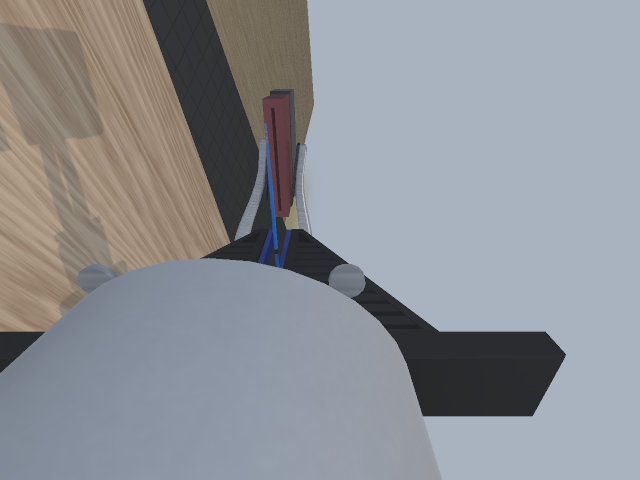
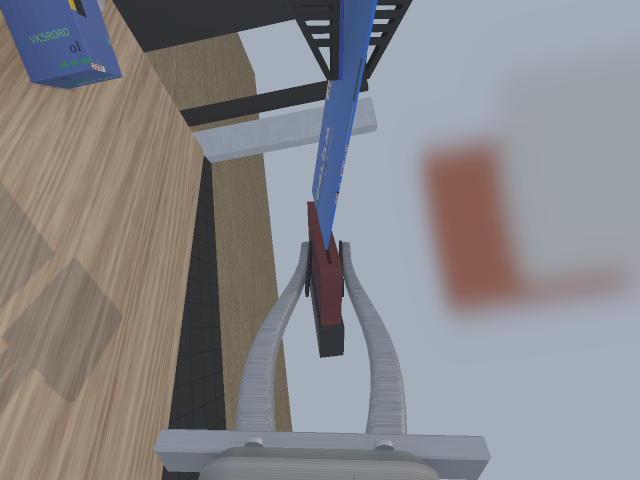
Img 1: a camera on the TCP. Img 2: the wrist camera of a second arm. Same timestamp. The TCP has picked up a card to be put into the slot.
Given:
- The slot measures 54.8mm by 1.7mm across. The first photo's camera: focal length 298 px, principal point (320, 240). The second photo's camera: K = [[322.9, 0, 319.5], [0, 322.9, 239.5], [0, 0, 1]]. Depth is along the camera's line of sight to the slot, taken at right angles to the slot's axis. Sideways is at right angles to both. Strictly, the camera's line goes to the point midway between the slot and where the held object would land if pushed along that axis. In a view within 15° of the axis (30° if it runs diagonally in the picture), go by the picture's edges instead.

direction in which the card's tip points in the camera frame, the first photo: [-0.17, -0.49, 0.86]
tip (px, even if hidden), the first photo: (270, 179)
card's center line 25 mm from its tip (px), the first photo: (271, 197)

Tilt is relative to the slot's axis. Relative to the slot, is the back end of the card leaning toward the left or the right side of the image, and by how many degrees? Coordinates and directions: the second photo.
Toward the right side, 10 degrees
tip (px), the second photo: (318, 216)

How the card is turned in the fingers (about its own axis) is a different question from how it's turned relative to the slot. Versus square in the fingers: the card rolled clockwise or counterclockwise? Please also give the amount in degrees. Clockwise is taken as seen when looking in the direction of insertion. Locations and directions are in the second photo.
0 deg

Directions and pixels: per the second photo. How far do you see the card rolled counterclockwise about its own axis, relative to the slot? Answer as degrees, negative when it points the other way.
0
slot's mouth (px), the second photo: (322, 229)

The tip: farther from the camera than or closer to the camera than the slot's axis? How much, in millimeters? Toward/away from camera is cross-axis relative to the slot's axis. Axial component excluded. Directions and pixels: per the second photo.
5.4 mm closer

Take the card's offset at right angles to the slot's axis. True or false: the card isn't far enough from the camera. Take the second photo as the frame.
True
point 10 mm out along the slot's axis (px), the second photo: (321, 212)
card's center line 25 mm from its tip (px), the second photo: (326, 166)
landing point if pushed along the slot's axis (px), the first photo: (273, 173)

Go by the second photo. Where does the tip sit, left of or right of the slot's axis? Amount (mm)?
1.7 mm left
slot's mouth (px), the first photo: (276, 163)
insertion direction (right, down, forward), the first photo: [0.00, -0.49, 0.87]

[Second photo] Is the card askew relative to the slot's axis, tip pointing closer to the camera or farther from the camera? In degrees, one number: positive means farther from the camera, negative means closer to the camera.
-1
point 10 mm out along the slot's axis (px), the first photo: (274, 169)
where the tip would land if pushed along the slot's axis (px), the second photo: (318, 235)
